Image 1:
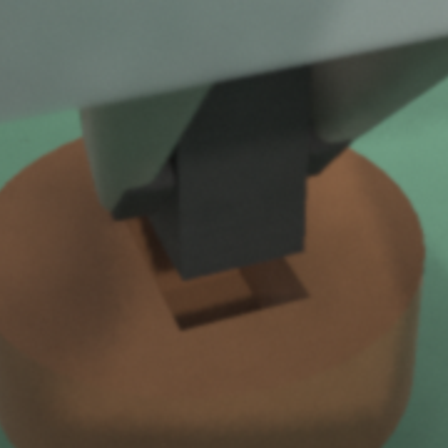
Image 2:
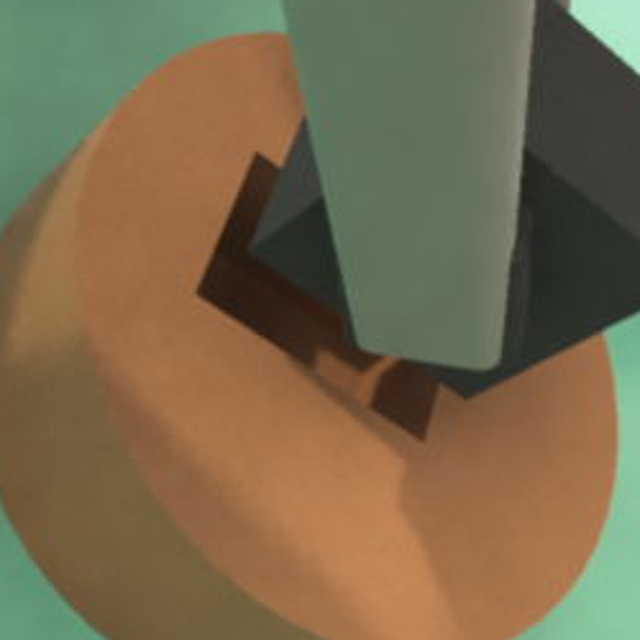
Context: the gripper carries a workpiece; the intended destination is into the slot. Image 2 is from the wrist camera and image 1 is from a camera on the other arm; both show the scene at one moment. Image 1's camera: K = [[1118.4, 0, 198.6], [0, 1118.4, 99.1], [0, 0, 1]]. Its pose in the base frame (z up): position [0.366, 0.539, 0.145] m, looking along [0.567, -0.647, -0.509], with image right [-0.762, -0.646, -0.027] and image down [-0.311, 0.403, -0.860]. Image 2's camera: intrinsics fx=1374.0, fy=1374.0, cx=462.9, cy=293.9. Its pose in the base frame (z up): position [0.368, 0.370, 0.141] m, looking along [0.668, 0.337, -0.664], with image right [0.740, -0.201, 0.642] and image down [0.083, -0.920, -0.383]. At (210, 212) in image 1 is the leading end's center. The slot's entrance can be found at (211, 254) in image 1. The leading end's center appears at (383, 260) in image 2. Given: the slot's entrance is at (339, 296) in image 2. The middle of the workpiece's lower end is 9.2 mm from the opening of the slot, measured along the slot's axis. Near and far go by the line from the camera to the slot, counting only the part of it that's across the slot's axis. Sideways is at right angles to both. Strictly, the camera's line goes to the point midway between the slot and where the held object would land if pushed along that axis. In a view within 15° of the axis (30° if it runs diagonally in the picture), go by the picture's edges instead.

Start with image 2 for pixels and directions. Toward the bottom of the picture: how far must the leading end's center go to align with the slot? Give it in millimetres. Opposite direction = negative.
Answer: 0.7

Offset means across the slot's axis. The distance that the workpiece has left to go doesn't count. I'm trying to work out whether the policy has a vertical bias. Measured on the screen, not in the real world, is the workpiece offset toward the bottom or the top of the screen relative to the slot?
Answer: Top

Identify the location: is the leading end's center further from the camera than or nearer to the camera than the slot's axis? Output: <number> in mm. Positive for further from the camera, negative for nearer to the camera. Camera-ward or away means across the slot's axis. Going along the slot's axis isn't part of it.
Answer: -0.2

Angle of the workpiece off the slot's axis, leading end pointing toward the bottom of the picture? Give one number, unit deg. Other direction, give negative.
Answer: 0

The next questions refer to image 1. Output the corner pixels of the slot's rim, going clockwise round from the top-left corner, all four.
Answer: (121, 215), (238, 188), (311, 297), (180, 331)

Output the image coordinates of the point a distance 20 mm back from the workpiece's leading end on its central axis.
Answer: (208, 107)

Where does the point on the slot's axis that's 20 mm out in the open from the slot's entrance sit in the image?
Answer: (208, 154)

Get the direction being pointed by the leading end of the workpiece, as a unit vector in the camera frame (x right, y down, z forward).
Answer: [0.02, 0.86, 0.51]

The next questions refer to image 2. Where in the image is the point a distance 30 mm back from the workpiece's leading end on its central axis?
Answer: (571, 136)

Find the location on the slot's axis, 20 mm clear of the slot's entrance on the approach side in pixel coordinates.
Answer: (449, 224)

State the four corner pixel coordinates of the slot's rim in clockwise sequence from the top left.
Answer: (256, 150), (461, 298), (423, 443), (194, 294)

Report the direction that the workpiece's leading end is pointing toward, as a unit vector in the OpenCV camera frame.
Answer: [-0.64, 0.38, 0.67]

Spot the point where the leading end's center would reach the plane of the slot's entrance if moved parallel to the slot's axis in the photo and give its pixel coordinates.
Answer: (335, 291)

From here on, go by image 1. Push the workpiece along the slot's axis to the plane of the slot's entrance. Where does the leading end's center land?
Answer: (212, 256)
